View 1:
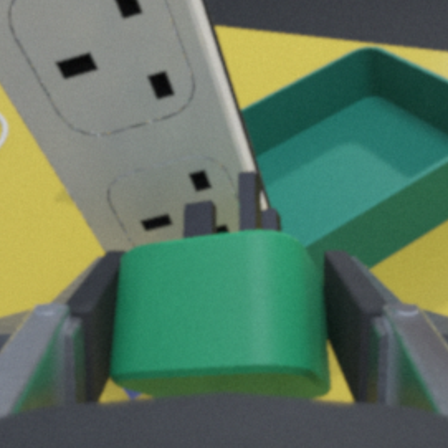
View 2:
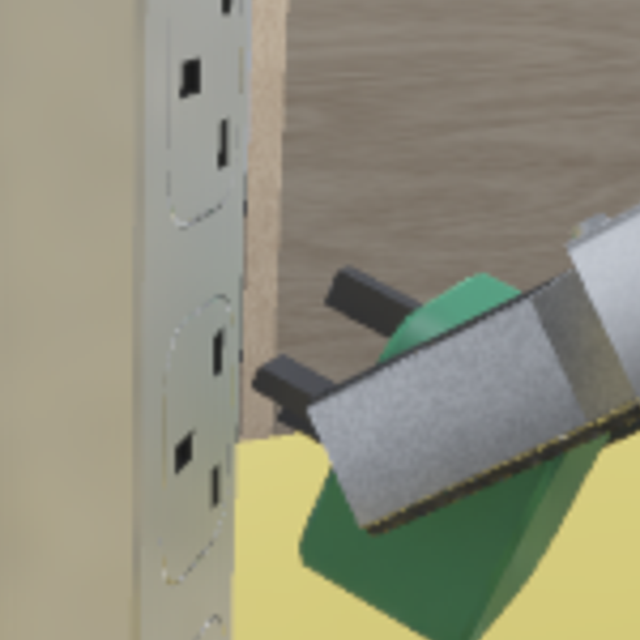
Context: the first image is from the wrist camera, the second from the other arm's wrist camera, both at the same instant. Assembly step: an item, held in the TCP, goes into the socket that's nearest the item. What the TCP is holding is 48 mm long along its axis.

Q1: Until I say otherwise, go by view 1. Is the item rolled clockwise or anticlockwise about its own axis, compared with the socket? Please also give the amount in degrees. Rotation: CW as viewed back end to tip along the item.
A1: Anticlockwise, 3°

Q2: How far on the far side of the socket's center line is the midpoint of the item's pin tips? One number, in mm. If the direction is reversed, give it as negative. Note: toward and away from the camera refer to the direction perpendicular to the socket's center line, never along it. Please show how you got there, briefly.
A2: View 1: tip at (226, 200), socket at (180, 216)
View 2: tip at (285, 357), socket at (198, 438)
Let g be the gap along the axis, d the offset away from view 1's camera, and s the offset to the right in view 1
s ≈ 13.2 mm
In view 1 it looks -4.1 mm out along the axis: 0.68 g + 0.73 d - 0.04 s = -4.1
In view 2 it looks 12.1 mm out along the axis: 0.96 g + 0.02 d + 0.27 s = 12.1
Solving: g = 9.2 mm, d = -13.4 mm
=> -13.4

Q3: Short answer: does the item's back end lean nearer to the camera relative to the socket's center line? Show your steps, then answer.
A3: If it were straight, the item would be seen about 42° from end-on
It's seen about 64° from end-on
Its back end leans 64 - 42 = 22° further from the camera, so its tip points nearer to the camera
=> No
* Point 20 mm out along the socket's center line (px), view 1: (181, 267)
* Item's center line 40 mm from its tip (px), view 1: (226, 355)
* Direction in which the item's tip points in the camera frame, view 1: [0.00, -0.87, 0.48]
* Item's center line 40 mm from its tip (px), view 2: (510, 482)
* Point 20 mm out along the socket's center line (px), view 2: (327, 452)
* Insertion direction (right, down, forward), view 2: [-0.95, -0.12, 0.29]
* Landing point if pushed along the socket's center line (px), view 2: (230, 352)
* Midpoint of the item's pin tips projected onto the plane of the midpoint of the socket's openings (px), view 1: (224, 179)

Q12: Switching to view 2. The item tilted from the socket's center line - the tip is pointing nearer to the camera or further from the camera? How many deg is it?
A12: Further, 4°

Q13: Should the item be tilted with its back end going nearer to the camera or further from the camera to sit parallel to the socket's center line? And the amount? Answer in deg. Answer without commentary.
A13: Further, 4°
